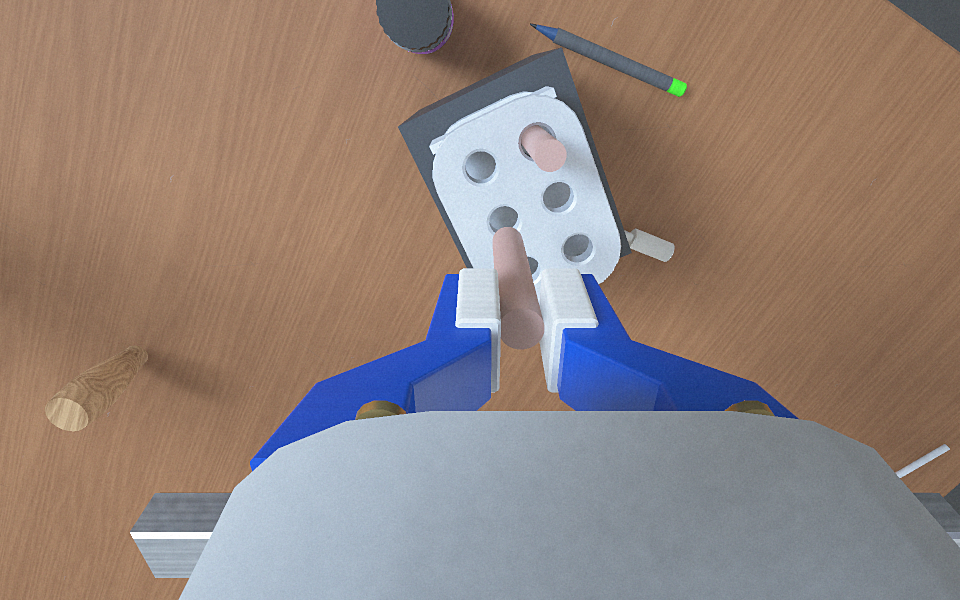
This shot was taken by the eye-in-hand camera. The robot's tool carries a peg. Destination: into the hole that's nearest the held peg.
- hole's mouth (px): (504, 221)
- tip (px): (507, 241)
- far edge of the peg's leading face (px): (510, 255)
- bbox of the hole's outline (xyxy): [489, 206, 519, 236]
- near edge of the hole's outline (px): (501, 207)
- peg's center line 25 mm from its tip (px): (512, 273)
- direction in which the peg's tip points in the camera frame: [0.00, -0.41, 0.91]
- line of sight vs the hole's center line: 16 degrees
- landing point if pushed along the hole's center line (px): (500, 212)
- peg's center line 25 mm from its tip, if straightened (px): (514, 273)
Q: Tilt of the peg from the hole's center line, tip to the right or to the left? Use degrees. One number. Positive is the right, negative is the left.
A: 1
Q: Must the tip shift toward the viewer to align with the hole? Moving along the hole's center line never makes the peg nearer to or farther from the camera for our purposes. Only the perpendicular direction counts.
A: no
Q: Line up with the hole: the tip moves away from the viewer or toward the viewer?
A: away
